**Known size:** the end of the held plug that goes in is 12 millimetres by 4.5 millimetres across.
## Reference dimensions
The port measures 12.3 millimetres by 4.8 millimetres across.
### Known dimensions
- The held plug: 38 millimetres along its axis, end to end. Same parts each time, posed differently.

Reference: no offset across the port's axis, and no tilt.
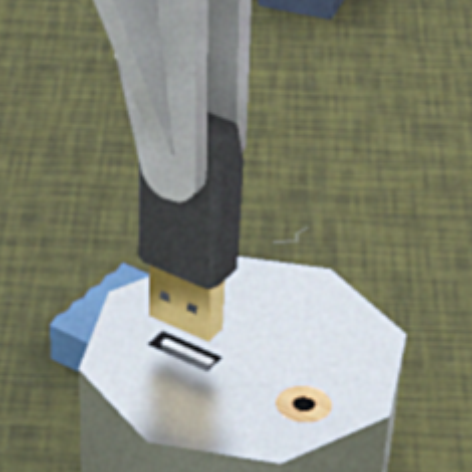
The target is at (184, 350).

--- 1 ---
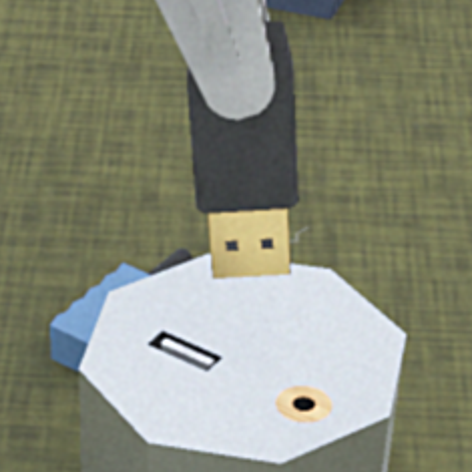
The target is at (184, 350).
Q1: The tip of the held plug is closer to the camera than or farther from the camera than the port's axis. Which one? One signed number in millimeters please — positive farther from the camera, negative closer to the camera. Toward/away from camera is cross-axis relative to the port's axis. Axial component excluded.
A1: -8.0
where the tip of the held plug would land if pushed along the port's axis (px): (244, 384)

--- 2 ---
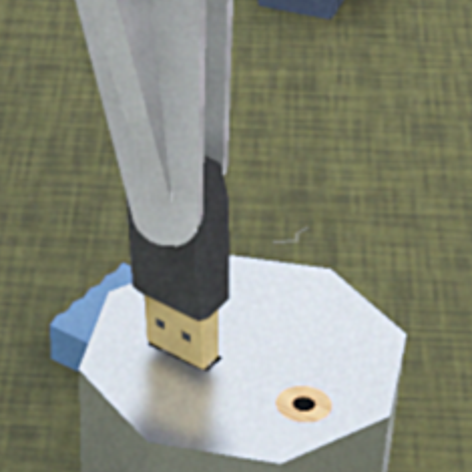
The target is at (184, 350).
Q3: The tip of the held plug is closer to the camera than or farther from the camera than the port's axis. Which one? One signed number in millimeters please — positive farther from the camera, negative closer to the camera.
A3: -1.6
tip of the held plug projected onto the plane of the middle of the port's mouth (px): (182, 356)

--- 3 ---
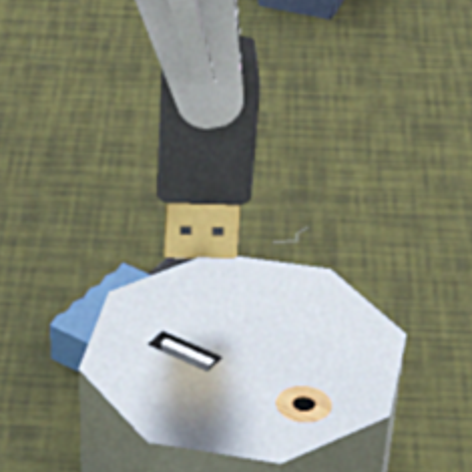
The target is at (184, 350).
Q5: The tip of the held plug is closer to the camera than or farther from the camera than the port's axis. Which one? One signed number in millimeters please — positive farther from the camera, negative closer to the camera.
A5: 13.6
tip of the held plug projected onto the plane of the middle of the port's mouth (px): (198, 300)
